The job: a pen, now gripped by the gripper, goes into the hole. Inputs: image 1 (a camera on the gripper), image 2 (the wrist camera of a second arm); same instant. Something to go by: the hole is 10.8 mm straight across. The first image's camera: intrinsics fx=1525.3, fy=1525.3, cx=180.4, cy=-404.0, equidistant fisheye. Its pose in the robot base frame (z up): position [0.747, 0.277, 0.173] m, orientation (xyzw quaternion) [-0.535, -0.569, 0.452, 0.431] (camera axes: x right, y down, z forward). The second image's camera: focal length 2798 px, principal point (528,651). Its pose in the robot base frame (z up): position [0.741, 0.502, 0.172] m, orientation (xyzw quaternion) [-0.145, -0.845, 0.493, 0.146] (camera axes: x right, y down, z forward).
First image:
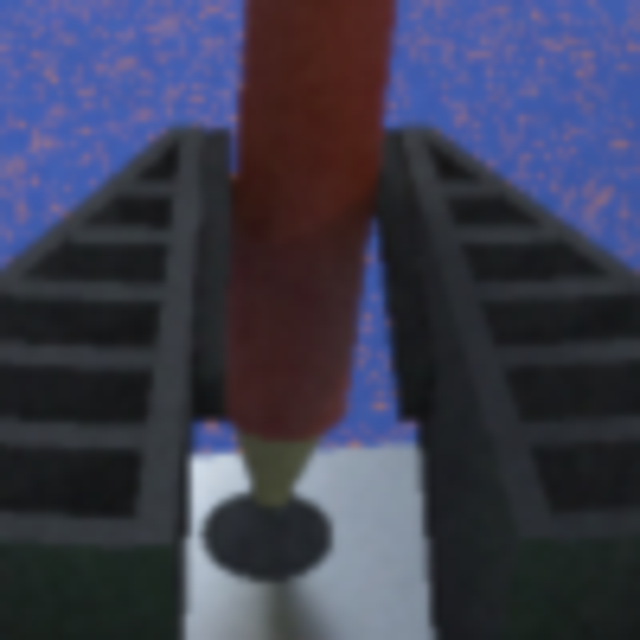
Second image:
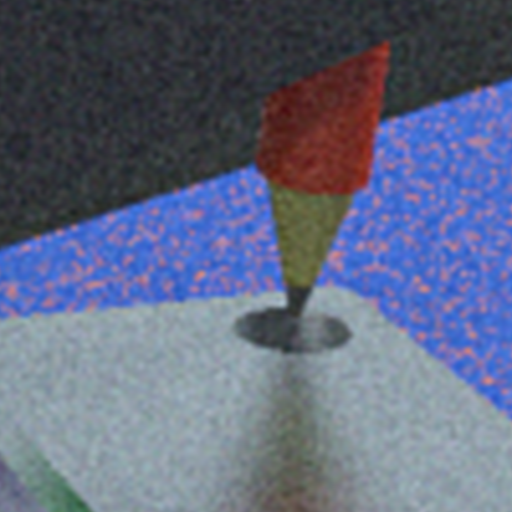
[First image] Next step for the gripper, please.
Tilt the pen's back end 2 degrees left and 3 degrees towards the camera, pivoting on its bottom. Then slide it straight in.
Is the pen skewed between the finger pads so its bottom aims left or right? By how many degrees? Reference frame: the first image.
3 degrees left
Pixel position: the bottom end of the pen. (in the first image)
(267,522)
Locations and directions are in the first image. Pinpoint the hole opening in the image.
(267,534)
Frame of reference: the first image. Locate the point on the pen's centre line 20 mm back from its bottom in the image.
(288,335)
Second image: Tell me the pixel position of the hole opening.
(292,330)
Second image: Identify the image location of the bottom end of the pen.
(294,315)
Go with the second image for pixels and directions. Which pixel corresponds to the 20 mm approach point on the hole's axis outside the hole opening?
(307,116)
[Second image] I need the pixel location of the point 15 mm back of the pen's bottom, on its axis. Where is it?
(315,158)
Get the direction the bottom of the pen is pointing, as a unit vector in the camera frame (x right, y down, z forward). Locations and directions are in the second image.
[-0.16, 0.86, 0.48]
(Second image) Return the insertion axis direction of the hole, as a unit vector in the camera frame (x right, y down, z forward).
[-0.10, 0.88, 0.47]
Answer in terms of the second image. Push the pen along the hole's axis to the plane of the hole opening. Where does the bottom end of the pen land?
(293,330)
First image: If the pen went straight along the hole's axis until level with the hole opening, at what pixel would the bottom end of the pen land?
(267,533)
